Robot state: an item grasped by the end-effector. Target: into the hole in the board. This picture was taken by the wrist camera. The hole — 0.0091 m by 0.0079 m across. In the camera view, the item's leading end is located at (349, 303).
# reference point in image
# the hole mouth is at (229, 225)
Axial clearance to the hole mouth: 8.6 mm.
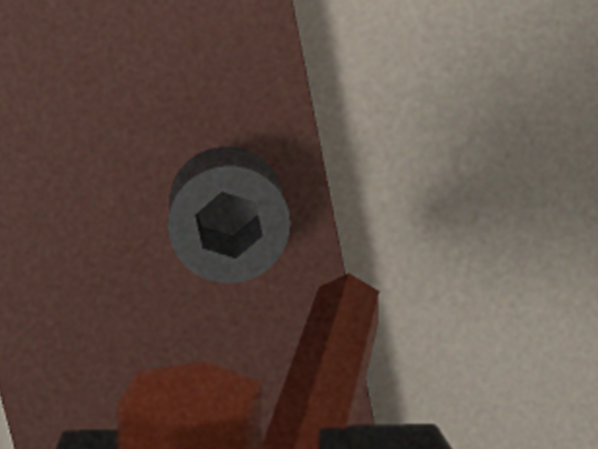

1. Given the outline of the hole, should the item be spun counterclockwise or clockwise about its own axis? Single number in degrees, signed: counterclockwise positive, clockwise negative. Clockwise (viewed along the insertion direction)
11

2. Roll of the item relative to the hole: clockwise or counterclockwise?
clockwise

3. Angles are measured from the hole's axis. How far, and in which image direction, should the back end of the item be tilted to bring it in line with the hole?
14° to the right

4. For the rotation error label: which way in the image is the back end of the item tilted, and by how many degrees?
Left, 14°

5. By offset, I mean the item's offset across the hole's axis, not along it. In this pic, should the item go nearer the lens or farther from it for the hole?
Nearer

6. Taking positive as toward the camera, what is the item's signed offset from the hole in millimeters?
-10.9 mm

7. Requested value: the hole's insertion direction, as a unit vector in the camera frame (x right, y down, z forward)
[0.00, -0.24, 0.97]

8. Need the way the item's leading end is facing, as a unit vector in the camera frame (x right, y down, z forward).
[0.24, -0.28, 0.93]

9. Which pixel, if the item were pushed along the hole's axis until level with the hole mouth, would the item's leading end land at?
(340, 280)

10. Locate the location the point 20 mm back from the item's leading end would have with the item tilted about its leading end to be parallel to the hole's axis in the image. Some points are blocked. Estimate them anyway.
(373, 368)
